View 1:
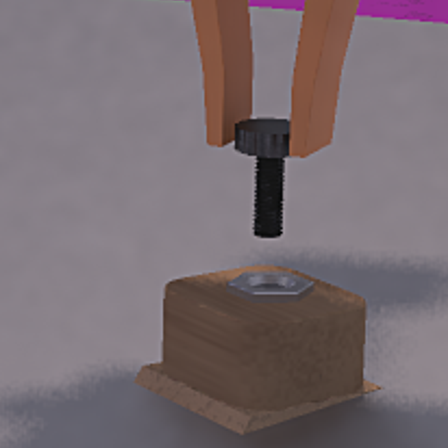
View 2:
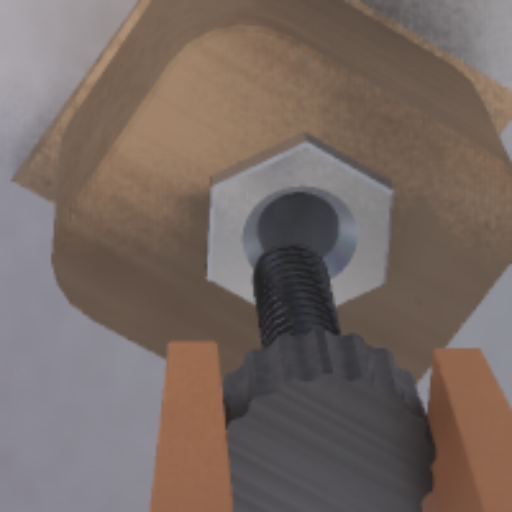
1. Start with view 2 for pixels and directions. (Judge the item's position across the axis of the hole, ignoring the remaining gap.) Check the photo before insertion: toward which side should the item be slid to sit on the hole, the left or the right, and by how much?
The right, 1.8 mm
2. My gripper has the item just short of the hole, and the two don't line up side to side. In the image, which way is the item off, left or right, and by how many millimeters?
Left, 1.8 mm
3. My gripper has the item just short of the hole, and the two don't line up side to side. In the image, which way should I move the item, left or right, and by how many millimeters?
Right, 1.8 mm
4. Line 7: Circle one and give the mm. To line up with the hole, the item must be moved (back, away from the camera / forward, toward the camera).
Back, away from the camera, 3.5 mm
